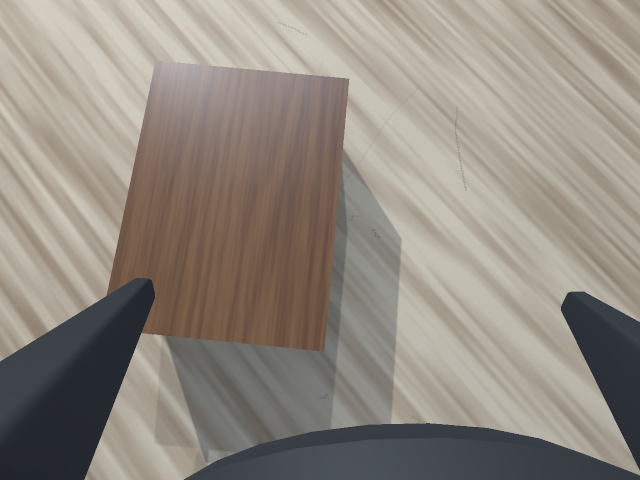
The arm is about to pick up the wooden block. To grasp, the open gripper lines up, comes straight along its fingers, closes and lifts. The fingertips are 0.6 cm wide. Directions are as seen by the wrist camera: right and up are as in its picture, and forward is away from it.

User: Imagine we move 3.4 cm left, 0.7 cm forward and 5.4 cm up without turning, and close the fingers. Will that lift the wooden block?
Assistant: No.

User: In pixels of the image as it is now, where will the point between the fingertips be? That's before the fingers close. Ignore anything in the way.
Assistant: [221, 77]

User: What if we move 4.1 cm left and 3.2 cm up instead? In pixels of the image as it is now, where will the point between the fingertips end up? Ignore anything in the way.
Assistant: [183, 155]

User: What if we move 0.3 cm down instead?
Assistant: [359, 305]
